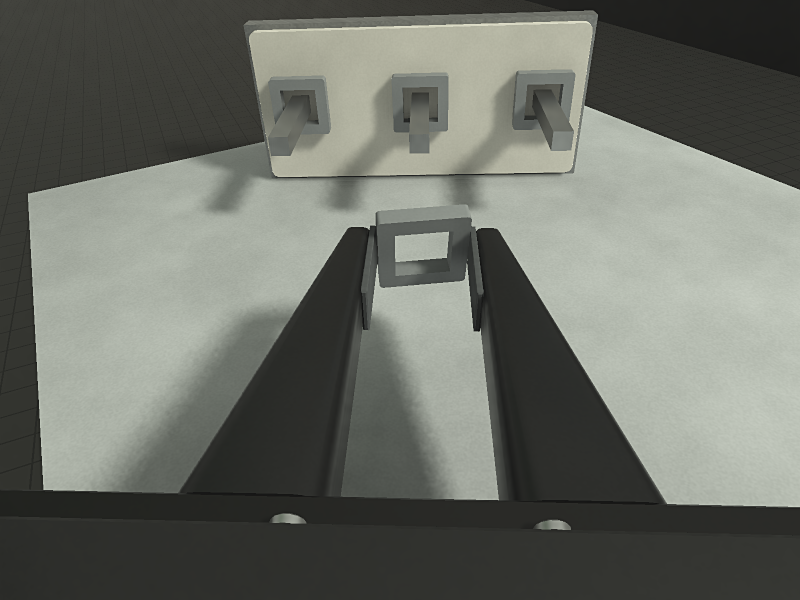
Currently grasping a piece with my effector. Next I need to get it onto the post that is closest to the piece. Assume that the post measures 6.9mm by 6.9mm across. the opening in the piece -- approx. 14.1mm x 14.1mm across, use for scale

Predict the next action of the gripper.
Tilt the piece's back end 8 degrees to the left and 13 degrees nearer to the camera, pivoting on its leading end. Then slide it straight on.
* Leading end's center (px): (420, 240)
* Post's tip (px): (419, 144)
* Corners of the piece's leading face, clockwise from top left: (374, 210), (468, 203), (461, 267), (378, 274)
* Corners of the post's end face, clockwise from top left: (409, 134), (429, 134), (429, 153), (409, 153)
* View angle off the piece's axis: 45 degrees
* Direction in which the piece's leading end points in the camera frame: [-0.12, -0.76, 0.64]
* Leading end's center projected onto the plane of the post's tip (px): (422, 139)
